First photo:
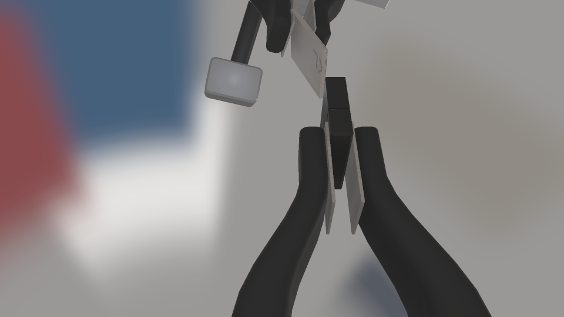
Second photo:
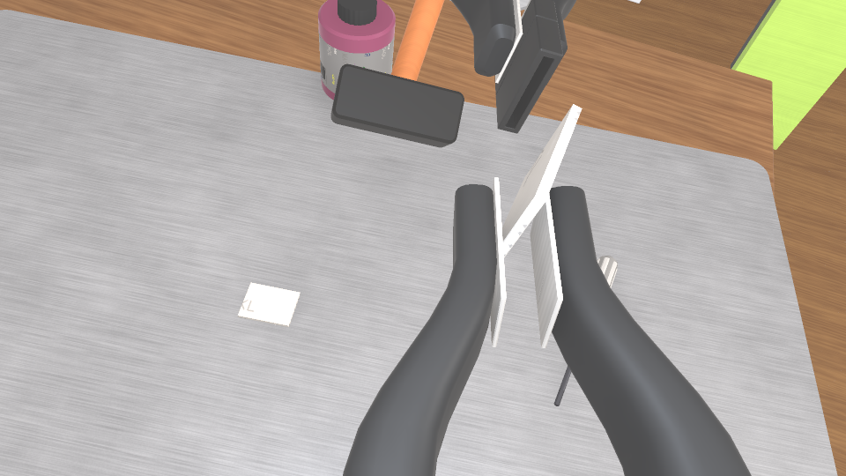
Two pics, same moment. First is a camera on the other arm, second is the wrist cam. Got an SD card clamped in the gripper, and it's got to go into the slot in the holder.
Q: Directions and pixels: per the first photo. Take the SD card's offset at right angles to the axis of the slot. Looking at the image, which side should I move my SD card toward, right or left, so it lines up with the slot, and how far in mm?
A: Right, 1.5 mm
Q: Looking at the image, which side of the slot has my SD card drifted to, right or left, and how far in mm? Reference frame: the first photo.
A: Left, 1.5 mm
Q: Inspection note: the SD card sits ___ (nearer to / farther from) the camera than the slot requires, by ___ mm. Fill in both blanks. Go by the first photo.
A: Farther from, 8.4 mm
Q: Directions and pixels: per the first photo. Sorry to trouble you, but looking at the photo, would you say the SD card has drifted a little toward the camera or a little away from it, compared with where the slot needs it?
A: away
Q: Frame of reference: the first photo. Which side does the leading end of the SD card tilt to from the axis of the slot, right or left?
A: right
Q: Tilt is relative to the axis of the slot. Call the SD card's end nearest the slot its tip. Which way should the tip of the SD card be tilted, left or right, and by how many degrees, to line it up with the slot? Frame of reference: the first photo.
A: Left, 22 degrees
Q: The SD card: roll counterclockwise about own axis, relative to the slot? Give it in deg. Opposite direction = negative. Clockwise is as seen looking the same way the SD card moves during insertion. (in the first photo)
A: -1
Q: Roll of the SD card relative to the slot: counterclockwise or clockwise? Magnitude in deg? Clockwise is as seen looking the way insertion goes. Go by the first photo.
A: clockwise, 1°
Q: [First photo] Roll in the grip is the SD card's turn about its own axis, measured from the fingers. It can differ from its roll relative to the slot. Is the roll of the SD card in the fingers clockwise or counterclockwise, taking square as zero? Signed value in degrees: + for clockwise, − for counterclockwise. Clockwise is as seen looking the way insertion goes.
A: 19
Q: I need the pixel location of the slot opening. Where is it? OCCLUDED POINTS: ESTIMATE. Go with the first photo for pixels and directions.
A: (331, 108)
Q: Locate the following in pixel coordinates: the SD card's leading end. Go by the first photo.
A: (323, 75)
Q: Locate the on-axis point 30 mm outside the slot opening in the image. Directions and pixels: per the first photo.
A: (325, 52)
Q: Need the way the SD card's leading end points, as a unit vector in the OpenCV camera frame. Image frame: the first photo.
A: [0.37, 0.71, -0.59]
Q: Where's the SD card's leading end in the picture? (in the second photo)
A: (551, 145)
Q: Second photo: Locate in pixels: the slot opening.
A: (528, 95)
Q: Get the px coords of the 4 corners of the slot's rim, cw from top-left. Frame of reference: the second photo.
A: (543, 56), (554, 59), (514, 129), (505, 126)
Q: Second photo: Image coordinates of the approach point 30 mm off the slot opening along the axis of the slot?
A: (537, 180)
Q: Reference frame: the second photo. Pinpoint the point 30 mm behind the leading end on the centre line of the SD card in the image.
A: (514, 231)
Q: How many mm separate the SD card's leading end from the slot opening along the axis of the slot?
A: 26.5 mm
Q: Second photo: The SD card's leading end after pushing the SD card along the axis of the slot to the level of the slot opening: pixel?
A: (541, 69)
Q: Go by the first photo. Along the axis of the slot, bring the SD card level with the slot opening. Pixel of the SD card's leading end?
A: (328, 125)
